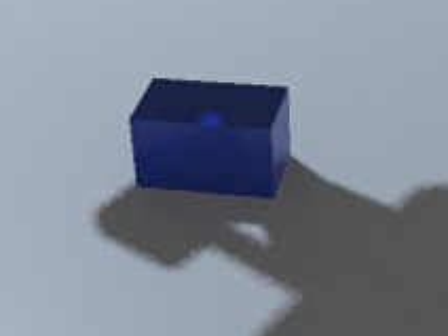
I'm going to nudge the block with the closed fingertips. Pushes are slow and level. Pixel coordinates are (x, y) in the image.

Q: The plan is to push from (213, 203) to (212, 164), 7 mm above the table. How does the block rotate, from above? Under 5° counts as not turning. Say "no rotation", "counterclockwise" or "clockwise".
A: no rotation
